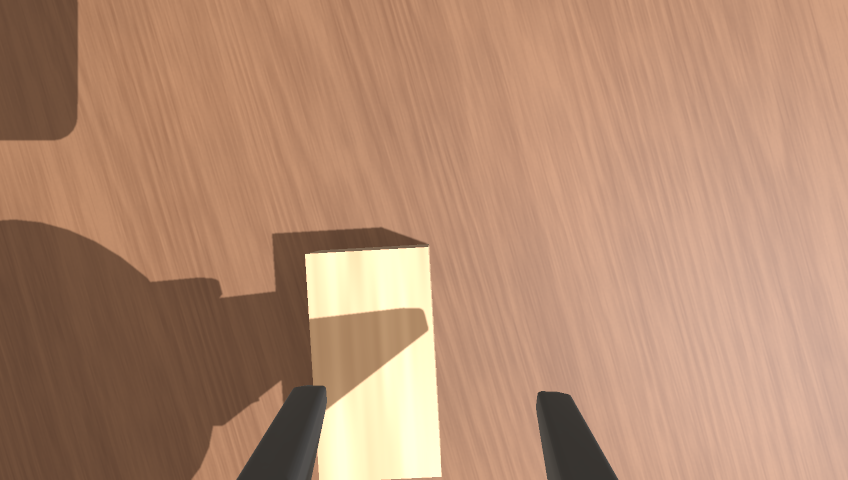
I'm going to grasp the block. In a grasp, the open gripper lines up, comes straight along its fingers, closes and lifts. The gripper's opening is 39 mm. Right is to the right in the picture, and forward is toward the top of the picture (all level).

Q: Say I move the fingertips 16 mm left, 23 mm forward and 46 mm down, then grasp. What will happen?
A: It's held firmly, and lifts cleanly.

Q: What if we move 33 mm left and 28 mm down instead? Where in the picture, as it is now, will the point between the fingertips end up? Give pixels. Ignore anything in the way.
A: [291, 361]
